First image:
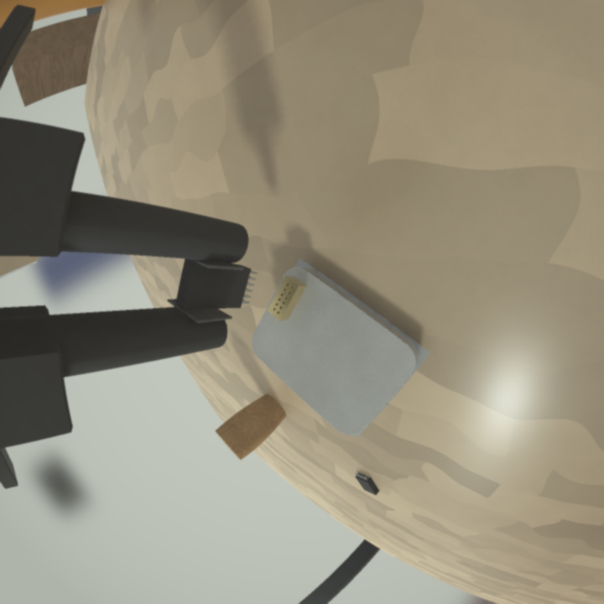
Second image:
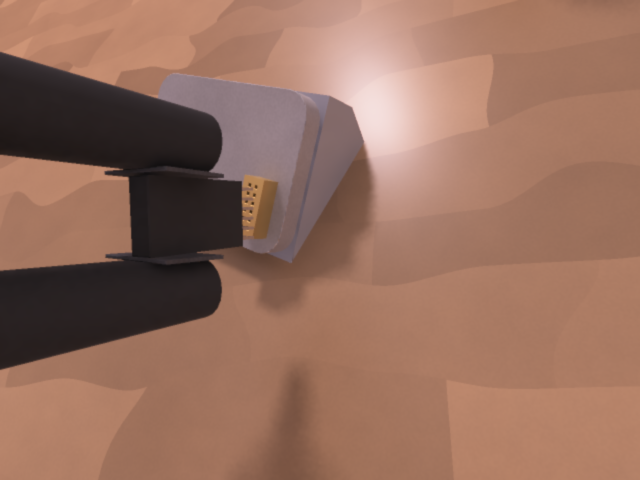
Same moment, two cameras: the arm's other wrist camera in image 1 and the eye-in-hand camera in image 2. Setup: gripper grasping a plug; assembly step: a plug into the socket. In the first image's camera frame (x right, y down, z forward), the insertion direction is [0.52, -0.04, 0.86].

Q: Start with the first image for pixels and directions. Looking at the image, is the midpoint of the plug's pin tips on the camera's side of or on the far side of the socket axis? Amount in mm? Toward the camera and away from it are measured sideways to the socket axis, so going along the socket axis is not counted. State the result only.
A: 8.4 mm to the far side
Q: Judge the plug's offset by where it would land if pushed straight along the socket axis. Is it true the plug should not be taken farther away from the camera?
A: Yes
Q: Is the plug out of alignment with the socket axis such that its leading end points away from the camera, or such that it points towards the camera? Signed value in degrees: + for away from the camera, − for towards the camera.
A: -1
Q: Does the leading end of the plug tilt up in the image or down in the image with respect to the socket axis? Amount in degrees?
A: 3 degrees down
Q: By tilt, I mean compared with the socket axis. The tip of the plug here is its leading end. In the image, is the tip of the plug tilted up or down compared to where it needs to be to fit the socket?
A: down
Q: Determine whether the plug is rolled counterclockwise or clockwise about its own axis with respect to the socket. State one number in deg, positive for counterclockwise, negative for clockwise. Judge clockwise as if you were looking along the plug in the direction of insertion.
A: 15
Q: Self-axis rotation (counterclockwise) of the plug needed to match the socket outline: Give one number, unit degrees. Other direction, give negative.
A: -15
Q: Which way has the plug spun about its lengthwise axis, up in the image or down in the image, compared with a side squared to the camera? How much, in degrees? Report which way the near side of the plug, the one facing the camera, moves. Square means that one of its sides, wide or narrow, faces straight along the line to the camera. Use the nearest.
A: 15 degrees down
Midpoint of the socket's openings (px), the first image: (282, 298)
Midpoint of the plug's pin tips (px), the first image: (250, 286)
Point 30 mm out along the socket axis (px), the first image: (232, 302)
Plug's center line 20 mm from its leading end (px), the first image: (213, 284)
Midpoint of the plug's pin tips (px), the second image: (248, 213)
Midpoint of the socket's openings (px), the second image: (248, 206)
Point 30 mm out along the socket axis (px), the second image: (162, 202)
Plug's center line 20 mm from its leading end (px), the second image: (190, 215)
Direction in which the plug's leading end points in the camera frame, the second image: [0.51, -0.08, 0.86]
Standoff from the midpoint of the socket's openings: 10.7 mm
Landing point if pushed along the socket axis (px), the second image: (273, 214)
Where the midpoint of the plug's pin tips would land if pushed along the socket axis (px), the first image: (266, 286)
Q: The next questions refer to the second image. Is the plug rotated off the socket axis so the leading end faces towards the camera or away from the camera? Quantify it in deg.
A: 2 degrees away
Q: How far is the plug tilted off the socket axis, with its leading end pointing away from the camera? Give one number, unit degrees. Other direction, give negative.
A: 2
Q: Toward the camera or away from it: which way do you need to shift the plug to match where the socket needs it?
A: Away
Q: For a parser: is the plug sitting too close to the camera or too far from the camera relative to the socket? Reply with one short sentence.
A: It is too close to the camera.
